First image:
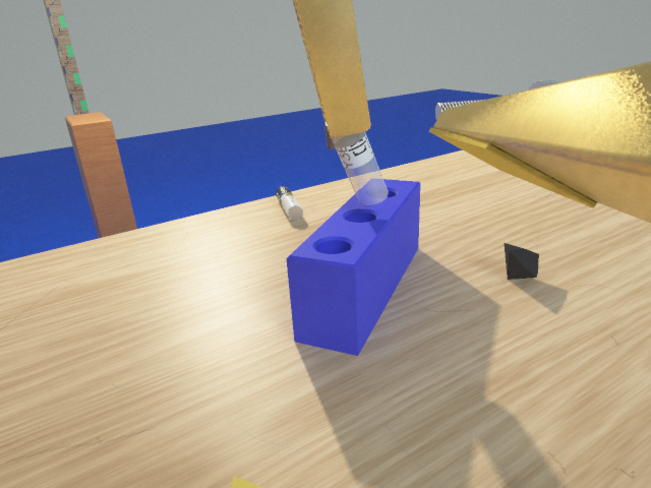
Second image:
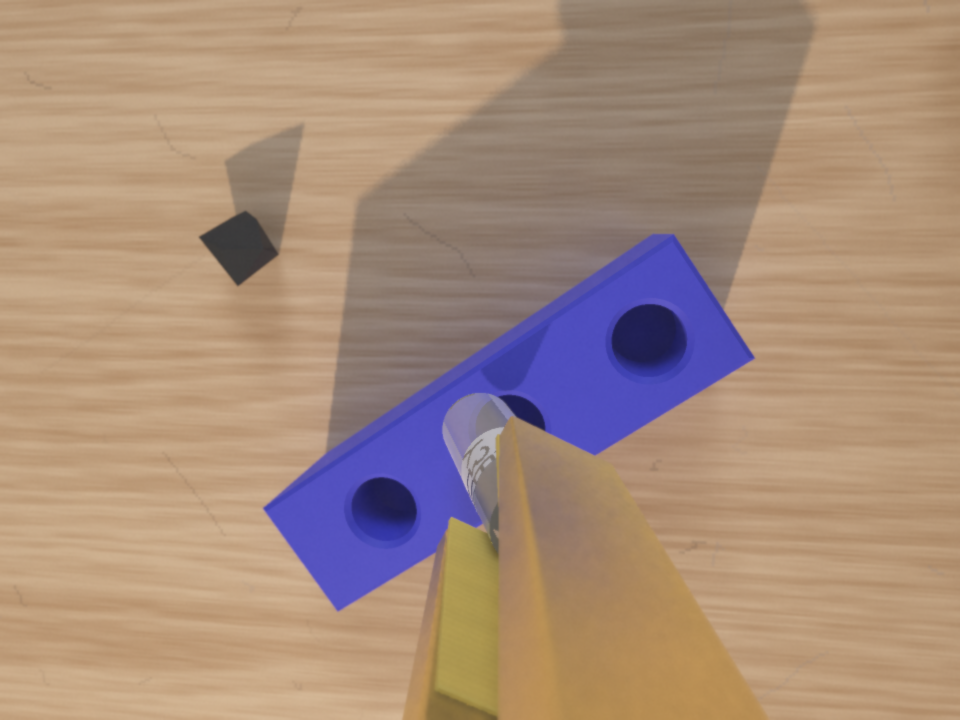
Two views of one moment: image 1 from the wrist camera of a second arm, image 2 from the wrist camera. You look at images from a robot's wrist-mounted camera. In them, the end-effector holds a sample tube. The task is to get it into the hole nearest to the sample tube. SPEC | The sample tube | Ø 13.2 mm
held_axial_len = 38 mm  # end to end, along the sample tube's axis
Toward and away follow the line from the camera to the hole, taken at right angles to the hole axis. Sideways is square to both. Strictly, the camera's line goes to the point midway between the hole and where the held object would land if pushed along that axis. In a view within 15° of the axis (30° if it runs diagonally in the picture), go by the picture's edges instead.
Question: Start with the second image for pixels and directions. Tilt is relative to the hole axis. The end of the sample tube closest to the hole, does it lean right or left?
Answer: It leans left.
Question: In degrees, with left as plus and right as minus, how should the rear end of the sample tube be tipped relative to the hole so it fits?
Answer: +20.6°
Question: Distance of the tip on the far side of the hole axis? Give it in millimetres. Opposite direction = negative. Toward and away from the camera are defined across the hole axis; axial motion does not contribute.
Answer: -0.5
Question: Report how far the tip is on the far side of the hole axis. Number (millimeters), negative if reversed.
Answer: -0.5
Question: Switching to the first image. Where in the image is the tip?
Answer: (374, 198)
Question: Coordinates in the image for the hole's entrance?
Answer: (360, 215)
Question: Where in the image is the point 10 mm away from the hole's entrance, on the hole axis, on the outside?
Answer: (360, 193)
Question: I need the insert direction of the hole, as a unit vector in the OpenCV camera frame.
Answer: [0.05, 0.90, 0.42]
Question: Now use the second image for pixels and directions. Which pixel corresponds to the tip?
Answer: (476, 425)
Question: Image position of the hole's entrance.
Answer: (509, 430)
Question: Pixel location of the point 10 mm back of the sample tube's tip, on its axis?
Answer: (489, 445)
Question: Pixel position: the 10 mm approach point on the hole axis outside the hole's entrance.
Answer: (504, 445)
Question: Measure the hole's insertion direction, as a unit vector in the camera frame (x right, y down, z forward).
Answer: [0.14, -0.17, 0.98]
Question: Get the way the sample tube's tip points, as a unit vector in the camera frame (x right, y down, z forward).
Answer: [-0.21, -0.25, 0.94]
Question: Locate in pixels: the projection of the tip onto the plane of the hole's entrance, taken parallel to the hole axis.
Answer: (482, 415)
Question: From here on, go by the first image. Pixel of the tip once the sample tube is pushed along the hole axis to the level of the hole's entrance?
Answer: (374, 214)
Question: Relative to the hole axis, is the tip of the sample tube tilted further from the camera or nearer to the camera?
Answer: Further
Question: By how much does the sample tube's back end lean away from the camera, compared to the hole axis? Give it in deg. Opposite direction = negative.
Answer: -8.3
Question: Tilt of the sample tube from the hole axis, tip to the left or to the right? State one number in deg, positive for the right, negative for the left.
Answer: 19.2
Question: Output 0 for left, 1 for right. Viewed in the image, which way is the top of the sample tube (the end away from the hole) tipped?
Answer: 0
